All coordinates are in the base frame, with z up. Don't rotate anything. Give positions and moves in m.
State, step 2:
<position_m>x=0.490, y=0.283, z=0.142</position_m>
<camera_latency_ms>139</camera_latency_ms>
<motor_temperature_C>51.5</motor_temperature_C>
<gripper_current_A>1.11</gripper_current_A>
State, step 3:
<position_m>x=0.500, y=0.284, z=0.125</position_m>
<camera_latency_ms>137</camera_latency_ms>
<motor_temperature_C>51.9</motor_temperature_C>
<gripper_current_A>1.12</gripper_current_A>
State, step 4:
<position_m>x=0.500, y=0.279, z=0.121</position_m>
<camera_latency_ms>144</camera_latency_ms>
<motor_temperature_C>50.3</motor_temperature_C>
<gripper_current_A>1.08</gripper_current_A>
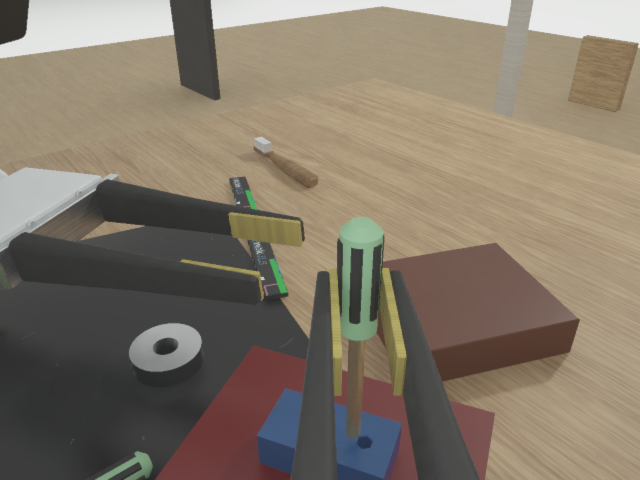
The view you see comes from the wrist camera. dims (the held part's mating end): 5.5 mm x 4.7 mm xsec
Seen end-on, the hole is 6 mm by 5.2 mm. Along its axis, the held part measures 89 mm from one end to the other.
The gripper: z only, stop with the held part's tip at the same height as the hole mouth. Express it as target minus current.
x=0.000, y=0.000, z=-0.004
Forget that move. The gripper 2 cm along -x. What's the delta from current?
x=-0.020, y=0.000, z=0.000
